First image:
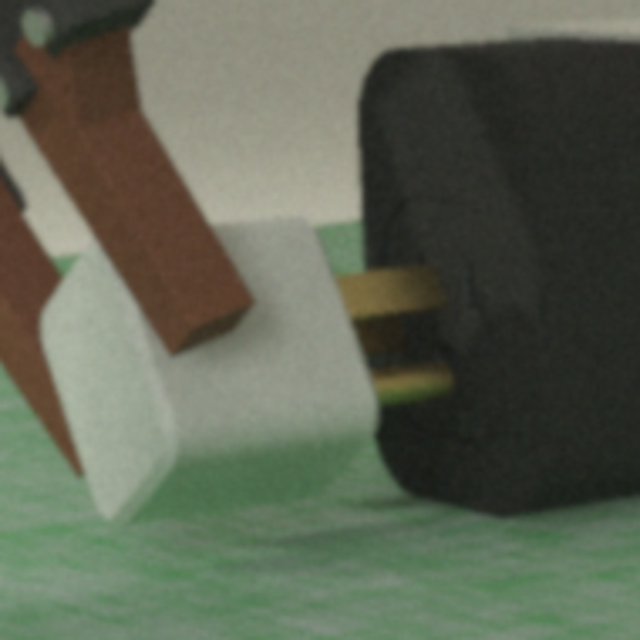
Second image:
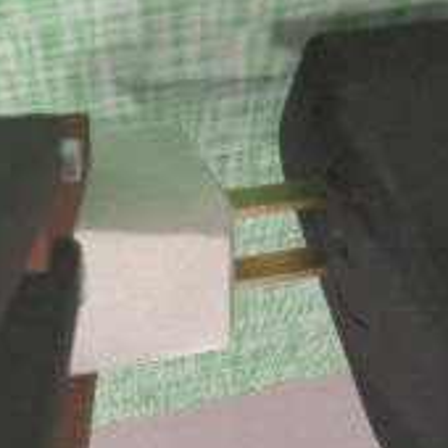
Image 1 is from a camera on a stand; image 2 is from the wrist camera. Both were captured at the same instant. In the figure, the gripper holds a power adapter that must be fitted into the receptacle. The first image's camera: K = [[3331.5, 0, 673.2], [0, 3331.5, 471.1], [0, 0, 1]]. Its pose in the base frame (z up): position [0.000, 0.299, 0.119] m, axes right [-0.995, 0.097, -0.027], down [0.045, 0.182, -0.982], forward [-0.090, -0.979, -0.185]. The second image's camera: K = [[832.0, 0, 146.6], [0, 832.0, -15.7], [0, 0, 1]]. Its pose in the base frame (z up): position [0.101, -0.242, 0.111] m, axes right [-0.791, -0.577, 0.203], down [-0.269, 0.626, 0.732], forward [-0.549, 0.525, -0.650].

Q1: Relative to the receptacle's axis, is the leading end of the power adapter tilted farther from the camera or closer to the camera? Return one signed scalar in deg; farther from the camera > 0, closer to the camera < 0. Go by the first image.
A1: -1.7

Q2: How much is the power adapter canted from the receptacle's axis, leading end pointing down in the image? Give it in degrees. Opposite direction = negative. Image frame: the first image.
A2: 0.3

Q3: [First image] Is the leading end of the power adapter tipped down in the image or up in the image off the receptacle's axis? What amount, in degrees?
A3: 0.3° down

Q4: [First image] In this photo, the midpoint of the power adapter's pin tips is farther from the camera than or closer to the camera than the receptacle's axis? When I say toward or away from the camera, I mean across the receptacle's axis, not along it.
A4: Closer

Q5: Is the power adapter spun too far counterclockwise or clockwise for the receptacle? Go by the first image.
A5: Counterclockwise

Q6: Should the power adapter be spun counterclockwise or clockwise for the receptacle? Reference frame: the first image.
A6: Clockwise
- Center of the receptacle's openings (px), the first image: [445, 319]
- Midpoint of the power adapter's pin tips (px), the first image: [433, 341]
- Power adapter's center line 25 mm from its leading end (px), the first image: [273, 361]
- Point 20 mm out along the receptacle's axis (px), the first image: [322, 335]
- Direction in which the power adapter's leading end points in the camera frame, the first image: [0.81, -0.13, 0.57]
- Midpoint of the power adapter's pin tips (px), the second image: [310, 210]
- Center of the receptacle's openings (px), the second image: [343, 208]
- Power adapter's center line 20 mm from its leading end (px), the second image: [197, 227]
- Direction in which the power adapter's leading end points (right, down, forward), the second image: [0.97, -0.08, 0.21]
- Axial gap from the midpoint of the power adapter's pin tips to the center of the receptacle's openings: 4.4 mm
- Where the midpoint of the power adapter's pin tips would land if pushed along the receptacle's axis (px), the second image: [334, 206]
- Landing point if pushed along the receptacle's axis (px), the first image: [459, 337]

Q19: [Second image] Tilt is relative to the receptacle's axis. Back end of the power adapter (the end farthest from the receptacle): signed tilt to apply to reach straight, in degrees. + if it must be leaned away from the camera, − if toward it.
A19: 1.6°

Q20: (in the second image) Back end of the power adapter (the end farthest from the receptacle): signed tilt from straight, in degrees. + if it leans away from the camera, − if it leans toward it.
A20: -1.6°
